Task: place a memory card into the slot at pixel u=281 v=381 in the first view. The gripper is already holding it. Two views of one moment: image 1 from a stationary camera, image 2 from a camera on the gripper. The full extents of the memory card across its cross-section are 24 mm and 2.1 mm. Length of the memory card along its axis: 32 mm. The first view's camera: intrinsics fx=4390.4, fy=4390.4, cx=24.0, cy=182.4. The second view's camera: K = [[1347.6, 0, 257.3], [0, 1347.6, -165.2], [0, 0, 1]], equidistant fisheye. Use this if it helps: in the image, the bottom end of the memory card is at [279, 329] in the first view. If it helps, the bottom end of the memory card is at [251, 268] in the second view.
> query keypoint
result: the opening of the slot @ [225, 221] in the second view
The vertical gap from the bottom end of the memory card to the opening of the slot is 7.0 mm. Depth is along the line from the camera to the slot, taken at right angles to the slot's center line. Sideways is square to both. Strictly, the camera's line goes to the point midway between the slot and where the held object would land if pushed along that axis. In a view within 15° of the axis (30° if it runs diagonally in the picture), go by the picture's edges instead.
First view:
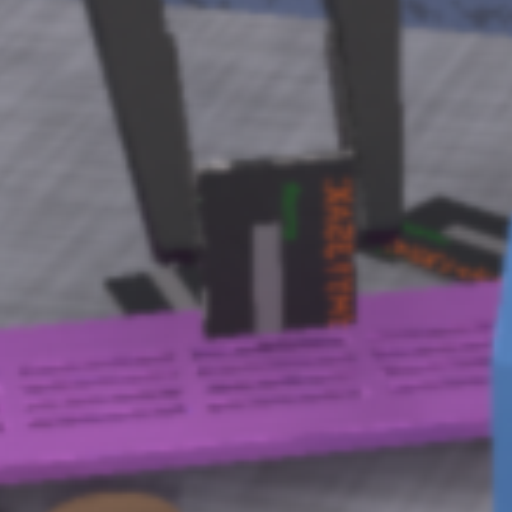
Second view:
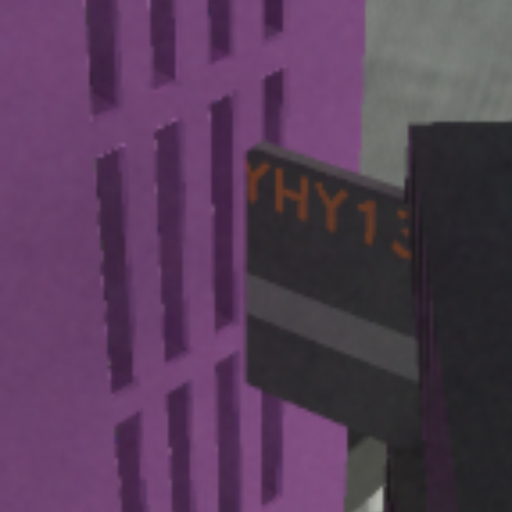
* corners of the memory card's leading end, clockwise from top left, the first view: [203, 333], [354, 317], [356, 325], [204, 341]
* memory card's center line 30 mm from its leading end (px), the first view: [276, 170]
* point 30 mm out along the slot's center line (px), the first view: [275, 206]
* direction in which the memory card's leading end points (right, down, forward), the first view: [0.05, 0.83, 0.56]
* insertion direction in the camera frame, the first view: [0.06, 0.91, 0.40]
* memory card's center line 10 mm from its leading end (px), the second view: [356, 309]
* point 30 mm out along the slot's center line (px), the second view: [507, 368]
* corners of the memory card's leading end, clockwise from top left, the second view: [244, 150], [259, 139], [257, 370], [244, 382]
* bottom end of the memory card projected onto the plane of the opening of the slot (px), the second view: [192, 234]
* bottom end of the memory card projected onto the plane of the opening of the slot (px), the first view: [281, 369]
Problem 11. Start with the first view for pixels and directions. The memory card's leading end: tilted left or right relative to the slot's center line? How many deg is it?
left, 0.8°
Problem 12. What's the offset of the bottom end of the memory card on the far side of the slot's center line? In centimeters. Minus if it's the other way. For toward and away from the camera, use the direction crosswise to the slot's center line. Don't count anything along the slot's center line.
0.4
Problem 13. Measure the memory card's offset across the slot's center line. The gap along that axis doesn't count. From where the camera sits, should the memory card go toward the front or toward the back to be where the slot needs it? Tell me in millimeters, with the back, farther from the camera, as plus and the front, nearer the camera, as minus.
-4 mm
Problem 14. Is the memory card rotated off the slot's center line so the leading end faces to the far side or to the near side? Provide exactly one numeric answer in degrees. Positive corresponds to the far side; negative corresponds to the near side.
9.9
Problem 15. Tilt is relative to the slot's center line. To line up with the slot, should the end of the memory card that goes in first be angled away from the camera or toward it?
toward
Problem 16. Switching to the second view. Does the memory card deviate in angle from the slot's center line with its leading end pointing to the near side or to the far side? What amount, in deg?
near side, 7.5°
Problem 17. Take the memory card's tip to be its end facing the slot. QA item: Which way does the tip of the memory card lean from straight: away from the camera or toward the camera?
The tip leans 7.5° toward the camera.
